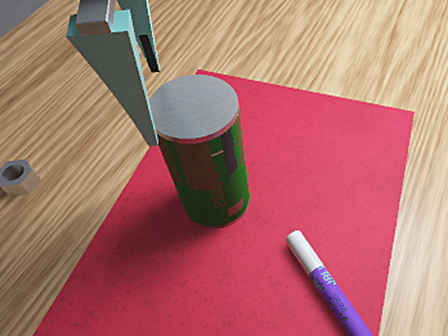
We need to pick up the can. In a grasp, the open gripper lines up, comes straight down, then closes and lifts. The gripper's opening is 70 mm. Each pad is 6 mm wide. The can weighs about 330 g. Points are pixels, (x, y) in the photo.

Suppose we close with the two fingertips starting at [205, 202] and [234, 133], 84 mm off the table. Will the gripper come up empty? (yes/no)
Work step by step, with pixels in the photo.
Way in: a finger hits the can at [225, 95].
Answer: yes
